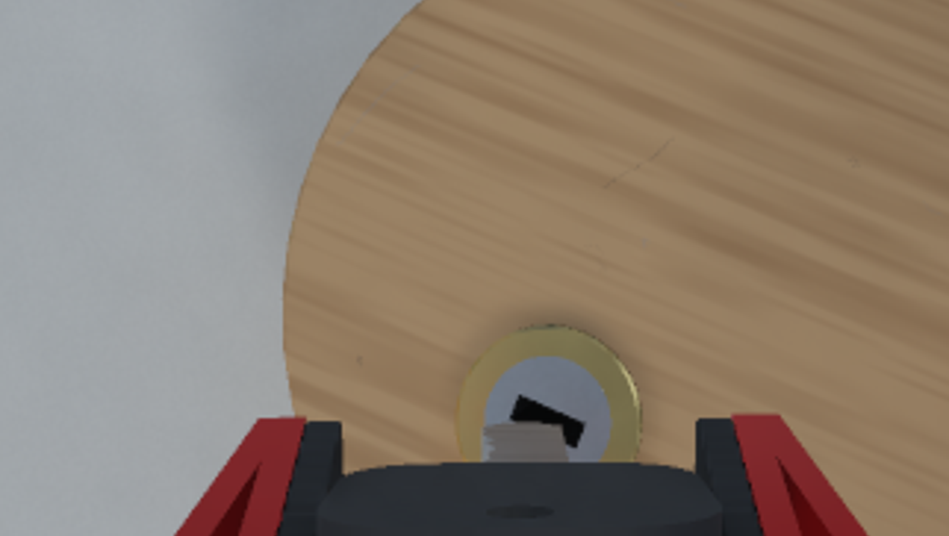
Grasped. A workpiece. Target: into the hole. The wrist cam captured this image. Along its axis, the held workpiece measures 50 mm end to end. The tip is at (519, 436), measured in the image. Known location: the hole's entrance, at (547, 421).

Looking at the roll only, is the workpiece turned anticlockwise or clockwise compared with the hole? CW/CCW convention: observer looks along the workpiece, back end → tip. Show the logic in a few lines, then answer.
Across its tip, its midline runs from (507, 436) to (531, 436)
Matched to the hole, that would run from (508, 431) to (530, 441)
So it's rolled about 23° anticlockwise
Answer: Anticlockwise
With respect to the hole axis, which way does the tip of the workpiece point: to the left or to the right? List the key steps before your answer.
Tip at (519, 436)
30 mm back along its center line: (519, 495)
If it were straight, that would be at (468, 478)
The difference has a component of 50.6 px to the right
At about 14.77 px/mm, that's 50.6 / 14.77 = 3.4 mm
Its back end leans asin(3.4 / 30) = 7° that way, so its tip points to the left
Answer: Left
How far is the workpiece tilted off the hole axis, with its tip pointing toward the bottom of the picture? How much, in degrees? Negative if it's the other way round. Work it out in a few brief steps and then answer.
Tip at (519, 436)
30 mm back along its center line: (519, 495)
If it were straight, that would be at (468, 478)
The difference has a component of 16.9 px toward the bottom of the picture
At about 15.56 px/mm, that's 16.9 / 15.56 = 1.1 mm
Its back end leans asin(1.1 / 30) = 2° that way, so its tip points toward the top of the picture
Answer: -2
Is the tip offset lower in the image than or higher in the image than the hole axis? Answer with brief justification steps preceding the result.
Tip at (519, 436), hole at (547, 421)
Gap along the axis ≈ 23.5 mm
Pushed straight in, it lands at (545, 414)
Its miss has a component of 6.6 px toward the top of the picture
Scale that way ≈ 10.06 px/mm
Offset = 6.6 / 10.06 = 0.7 mm
Answer: Higher
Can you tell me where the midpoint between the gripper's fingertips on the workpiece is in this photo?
(519, 448)
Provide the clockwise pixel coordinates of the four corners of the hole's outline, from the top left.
(519, 393), (586, 423), (576, 449), (508, 419)
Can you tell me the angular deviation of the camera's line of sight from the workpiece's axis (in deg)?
7 degrees
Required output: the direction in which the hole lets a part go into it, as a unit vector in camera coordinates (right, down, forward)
[0.10, 0.20, 0.98]
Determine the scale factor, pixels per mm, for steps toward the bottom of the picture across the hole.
10.1
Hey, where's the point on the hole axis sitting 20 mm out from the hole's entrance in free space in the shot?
(526, 440)
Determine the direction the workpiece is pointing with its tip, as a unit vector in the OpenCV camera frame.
[-0.01, 0.16, 0.99]
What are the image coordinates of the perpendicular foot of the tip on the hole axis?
(521, 444)
